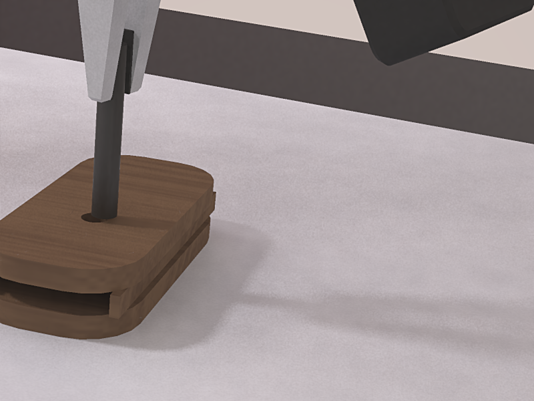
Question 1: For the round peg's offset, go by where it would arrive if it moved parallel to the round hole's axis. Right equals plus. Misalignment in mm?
2.9 mm
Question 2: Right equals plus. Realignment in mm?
-2.9 mm
